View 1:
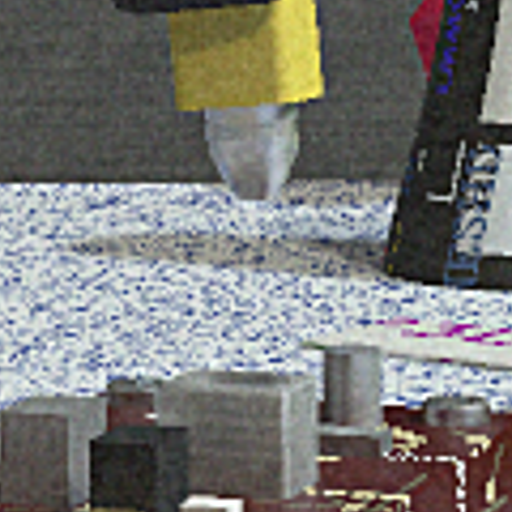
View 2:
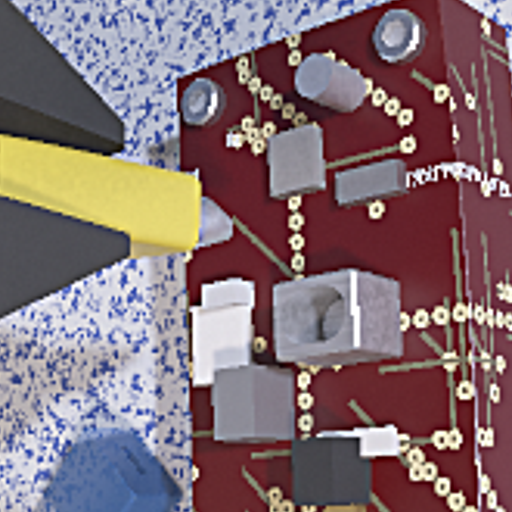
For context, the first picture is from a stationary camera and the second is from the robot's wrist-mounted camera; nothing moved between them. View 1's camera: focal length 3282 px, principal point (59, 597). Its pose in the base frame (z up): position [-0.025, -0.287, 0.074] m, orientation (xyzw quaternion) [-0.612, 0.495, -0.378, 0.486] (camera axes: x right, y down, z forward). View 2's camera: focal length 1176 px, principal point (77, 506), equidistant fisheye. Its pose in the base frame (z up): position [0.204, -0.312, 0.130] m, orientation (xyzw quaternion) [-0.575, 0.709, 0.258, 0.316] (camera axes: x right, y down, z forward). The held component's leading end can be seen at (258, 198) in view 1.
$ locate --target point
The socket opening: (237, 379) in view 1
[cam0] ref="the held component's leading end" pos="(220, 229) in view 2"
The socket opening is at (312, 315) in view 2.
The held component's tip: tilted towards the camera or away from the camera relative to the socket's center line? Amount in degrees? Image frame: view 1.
Towards, 2°
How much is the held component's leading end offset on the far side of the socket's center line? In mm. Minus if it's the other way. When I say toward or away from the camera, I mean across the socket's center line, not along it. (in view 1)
+7.2
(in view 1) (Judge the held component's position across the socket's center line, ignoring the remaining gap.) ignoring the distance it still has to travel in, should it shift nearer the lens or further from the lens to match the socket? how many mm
nearer the lens, 7.2 mm
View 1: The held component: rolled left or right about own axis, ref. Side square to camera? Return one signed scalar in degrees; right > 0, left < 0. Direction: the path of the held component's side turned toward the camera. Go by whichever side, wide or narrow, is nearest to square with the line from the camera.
-26
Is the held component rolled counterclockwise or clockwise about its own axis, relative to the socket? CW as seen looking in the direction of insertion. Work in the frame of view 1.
Clockwise
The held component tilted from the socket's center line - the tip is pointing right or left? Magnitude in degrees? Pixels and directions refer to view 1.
Right, 5°
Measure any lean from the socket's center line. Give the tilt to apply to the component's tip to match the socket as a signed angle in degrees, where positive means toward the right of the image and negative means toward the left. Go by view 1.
-5°
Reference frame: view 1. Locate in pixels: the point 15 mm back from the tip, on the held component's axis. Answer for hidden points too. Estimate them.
(241, 18)
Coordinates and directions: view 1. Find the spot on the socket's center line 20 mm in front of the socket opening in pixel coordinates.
(236, 137)
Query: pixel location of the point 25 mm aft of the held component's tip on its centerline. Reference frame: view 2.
(16, 192)
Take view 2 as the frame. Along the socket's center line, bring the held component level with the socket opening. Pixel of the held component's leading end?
(304, 251)
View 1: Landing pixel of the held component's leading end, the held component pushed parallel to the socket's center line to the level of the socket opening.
(259, 364)
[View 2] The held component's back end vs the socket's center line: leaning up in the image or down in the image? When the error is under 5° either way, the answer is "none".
none
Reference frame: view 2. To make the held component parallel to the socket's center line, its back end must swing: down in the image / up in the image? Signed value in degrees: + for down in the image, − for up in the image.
-2
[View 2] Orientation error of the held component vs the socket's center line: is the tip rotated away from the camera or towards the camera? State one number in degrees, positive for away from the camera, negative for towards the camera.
-5
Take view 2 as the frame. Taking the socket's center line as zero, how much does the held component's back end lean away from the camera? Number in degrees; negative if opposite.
+5
